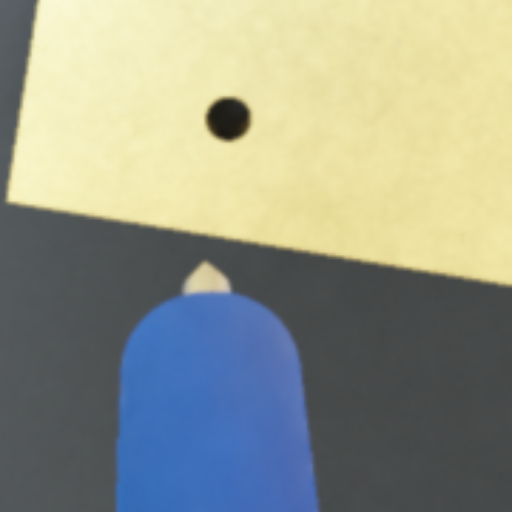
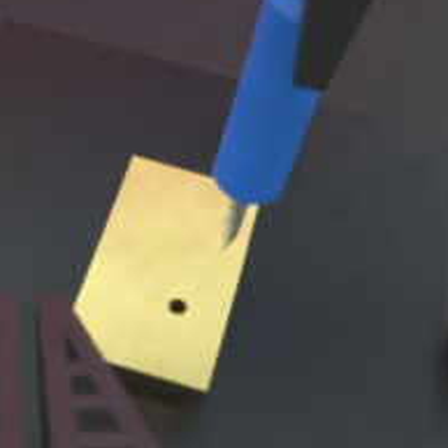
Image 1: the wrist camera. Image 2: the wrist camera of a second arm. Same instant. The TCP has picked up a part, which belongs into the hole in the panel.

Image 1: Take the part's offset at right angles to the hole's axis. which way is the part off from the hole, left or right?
left
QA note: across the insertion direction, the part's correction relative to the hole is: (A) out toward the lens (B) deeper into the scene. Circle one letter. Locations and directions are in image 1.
A
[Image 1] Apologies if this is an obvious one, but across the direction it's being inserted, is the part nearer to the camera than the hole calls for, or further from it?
further
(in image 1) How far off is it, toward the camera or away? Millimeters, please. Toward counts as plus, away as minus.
-4.8 mm
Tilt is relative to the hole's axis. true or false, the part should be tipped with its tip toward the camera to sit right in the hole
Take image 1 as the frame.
false
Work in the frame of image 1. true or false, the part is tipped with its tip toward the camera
true
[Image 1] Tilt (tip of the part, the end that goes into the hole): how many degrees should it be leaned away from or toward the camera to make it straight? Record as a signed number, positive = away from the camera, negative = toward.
3°
